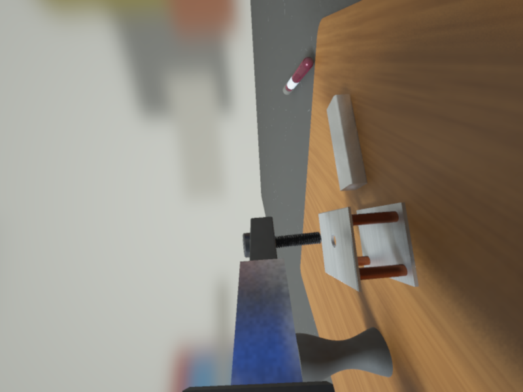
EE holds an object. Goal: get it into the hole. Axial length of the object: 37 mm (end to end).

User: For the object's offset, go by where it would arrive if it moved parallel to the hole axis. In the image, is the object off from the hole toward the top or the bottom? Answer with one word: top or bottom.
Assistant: top
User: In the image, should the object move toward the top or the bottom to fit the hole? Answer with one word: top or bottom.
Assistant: bottom
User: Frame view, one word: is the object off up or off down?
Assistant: up
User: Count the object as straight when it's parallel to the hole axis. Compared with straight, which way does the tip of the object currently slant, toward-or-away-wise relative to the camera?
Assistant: Away from the camera
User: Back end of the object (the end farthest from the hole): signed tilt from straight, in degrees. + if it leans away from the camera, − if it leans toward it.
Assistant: -5°
